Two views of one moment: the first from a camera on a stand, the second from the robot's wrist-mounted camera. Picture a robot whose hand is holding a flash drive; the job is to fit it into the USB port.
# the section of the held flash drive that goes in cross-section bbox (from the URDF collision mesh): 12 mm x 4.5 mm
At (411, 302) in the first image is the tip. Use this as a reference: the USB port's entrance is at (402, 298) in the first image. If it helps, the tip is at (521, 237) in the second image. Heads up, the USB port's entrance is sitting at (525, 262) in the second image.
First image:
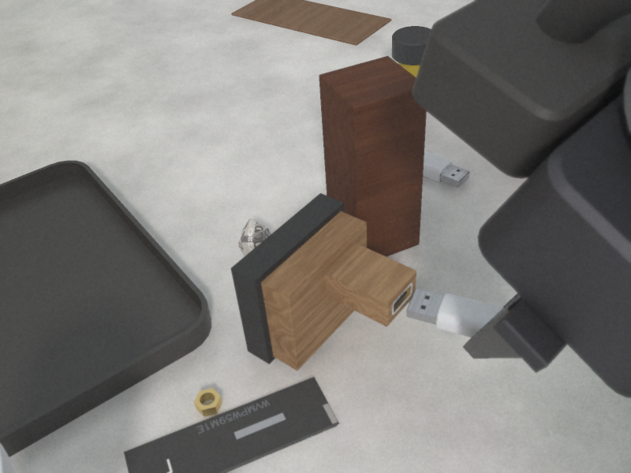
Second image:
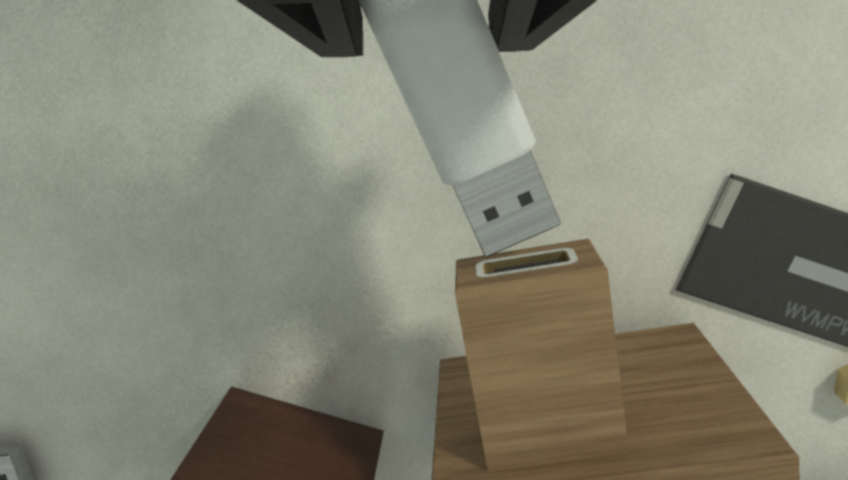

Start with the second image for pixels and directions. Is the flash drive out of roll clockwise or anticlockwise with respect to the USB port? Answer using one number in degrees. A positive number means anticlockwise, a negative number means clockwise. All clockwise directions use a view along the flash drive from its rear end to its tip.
3

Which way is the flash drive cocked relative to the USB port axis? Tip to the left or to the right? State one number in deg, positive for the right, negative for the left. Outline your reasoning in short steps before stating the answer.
Tip at (521, 237)
30 mm back along its center line: (436, 44)
If it were straight, that would be at (489, 26)
The difference has a component of 54.8 px to the left
At about 7.43 px/mm, that's 54.8 / 7.43 = 7.4 mm
Its rear end leans asin(7.4 / 30) = 14° that way, so its tip points to the right
Answer: 14

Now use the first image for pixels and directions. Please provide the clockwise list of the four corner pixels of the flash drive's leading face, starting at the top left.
(415, 287), (415, 295), (406, 317), (406, 309)

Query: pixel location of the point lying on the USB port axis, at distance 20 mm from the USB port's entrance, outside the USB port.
(446, 320)

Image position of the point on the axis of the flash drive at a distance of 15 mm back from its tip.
(448, 312)

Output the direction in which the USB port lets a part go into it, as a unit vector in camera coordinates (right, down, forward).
[-0.79, -0.36, 0.50]

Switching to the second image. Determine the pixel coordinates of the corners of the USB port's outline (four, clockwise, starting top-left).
(482, 263), (565, 250), (571, 261), (483, 275)

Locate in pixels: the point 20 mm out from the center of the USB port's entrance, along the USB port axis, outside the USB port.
(505, 129)

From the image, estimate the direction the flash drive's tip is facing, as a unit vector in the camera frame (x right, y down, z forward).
[0.42, 0.87, 0.25]

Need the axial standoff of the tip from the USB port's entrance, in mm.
4.1

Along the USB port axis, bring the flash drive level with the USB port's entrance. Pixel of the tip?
(525, 263)

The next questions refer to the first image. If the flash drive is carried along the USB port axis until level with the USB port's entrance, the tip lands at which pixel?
(402, 298)

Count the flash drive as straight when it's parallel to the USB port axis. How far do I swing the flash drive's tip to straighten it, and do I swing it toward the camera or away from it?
9°, away from the camera

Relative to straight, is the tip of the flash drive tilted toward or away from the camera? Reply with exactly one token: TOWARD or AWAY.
TOWARD
